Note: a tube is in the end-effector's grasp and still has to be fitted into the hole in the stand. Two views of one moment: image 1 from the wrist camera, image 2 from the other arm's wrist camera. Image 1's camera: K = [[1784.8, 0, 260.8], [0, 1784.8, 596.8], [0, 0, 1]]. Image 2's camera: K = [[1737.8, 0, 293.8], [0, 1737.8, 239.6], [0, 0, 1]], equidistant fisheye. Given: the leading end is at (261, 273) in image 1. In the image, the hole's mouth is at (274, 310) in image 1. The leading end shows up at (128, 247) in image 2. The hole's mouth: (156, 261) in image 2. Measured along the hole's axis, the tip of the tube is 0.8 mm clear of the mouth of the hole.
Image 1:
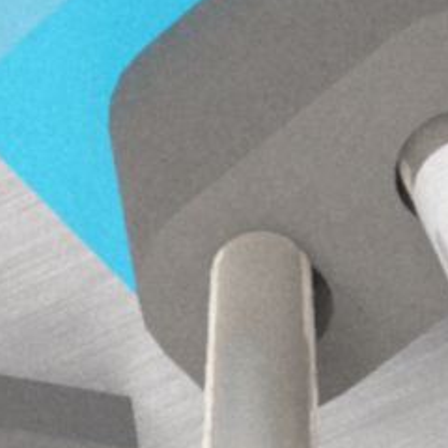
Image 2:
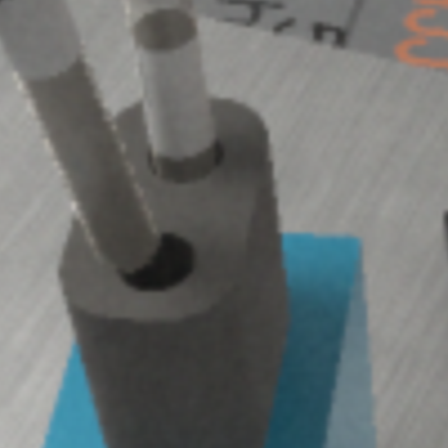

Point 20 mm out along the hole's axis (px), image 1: (304, 411)
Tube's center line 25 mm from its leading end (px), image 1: (261, 401)
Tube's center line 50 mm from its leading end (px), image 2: (33, 24)
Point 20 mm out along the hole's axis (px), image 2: (137, 169)
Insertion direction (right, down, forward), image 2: [0.08, 0.68, 0.73]
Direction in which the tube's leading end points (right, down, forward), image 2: [0.18, 0.60, 0.78]
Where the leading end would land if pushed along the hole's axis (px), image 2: (129, 251)
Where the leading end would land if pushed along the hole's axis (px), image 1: (260, 269)
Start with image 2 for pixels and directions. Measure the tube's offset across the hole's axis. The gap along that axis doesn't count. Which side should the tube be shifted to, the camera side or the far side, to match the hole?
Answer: The camera side, 3.4 mm.
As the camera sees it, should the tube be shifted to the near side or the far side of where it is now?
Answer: the near side
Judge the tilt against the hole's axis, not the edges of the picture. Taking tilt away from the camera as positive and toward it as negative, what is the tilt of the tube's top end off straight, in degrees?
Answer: -4°
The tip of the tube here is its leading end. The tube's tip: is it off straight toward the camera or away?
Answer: Away, by 4°.
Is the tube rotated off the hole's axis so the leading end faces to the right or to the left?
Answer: Right
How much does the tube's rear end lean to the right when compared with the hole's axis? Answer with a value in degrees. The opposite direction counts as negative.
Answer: -7
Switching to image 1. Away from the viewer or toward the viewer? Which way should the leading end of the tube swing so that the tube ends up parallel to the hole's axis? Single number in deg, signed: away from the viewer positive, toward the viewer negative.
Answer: -2
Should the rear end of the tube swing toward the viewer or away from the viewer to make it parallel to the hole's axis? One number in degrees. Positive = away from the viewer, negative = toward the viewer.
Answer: 2
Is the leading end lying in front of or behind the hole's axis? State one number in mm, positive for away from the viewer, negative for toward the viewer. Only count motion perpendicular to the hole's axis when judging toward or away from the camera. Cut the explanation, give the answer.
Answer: -5.0
